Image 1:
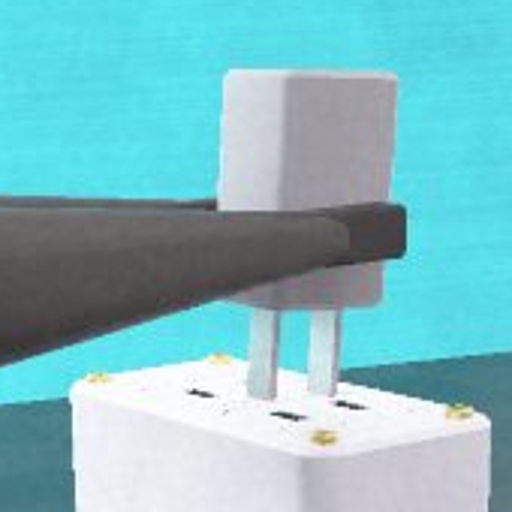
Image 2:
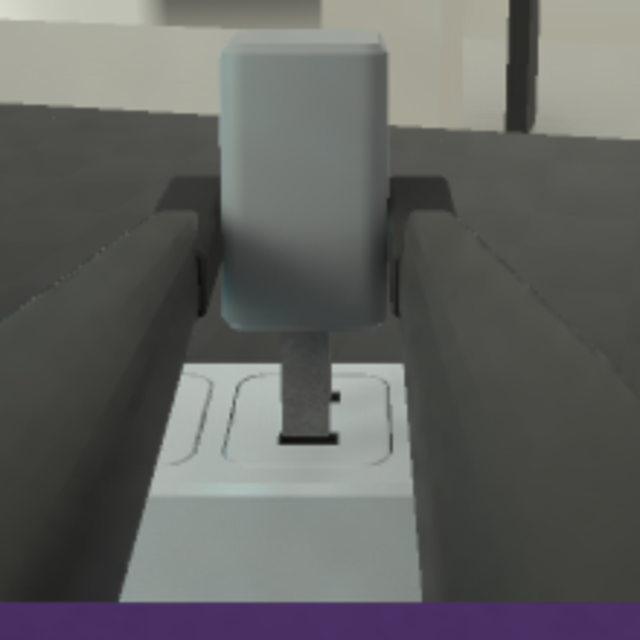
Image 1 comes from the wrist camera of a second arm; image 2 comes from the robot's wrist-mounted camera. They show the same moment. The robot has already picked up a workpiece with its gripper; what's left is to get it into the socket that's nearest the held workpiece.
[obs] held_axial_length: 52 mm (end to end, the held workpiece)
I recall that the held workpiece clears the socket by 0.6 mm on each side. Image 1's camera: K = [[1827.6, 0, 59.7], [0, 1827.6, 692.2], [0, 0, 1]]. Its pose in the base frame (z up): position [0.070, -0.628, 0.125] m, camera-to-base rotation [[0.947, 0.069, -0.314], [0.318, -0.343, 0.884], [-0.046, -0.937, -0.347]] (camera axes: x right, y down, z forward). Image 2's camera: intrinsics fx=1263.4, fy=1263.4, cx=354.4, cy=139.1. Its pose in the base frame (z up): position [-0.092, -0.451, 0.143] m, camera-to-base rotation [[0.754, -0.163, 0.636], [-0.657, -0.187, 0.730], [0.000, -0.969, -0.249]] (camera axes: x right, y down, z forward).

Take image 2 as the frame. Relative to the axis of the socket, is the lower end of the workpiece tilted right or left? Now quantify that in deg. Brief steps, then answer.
Lower end at (307, 415)
50 mm back along its center line: (306, 51)
If it were straight, that would be at (304, 55)
The difference has a component of 2.1 px right
At about 7.78 px/mm, that's 2.1 / 7.78 = 0.3 mm
Its tail end leans asin(0.3 / 50) = 0° that way
Answer: 0 deg
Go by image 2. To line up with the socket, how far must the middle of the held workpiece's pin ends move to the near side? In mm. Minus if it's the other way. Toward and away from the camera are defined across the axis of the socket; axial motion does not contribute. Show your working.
Image 2: lower end at (307, 415), socket at (310, 416)
Image 1: lower end at (291, 396), socket at (319, 410)
Let g be the gap along the axis, d the offset away from image 2's camera, and s the offset to the right in image 2
s ≈ -0.4 mm
In image 2 it looks 0.2 mm out along the axis: 0.89 g + 0.45 d = 0.2
In image 1 it looks -4.6 mm across the axis (right is positive): 0.76 d + 0.65 s = -4.6
Solving: g = 3.1 mm, d = -5.7 mm
Answer: -5.7
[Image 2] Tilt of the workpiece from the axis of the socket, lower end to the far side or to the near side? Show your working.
If it were straight, the workpiece would be seen about 63° from end-on
It's seen about 68° from end-on
Its tail end leans 68 - 63 = 5° to the far side, so its lower end points to the near side
Answer: Near side
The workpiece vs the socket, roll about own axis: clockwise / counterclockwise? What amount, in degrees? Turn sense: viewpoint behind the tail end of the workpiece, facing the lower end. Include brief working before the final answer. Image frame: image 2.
Across its lower end, its midline runs from (284, 415) to (330, 415)
Matched to the socket, that would run from (284, 415) to (330, 415)
So it's rolled about 0°
Answer: 0 deg
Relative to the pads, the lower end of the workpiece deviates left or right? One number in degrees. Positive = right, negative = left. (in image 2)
0
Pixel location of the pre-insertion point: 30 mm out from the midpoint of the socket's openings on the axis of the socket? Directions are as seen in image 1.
(319, 229)
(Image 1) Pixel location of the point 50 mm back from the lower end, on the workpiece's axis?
(310, 83)
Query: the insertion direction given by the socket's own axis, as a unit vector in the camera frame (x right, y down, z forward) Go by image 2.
[0.00, 0.97, 0.25]
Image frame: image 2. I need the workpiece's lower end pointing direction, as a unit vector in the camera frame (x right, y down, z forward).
[0.00, 0.98, 0.17]
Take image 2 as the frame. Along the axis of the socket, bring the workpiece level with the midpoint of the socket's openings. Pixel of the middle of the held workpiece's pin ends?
(307, 436)
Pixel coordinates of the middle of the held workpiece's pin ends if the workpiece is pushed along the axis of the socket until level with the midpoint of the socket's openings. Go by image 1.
(291, 415)
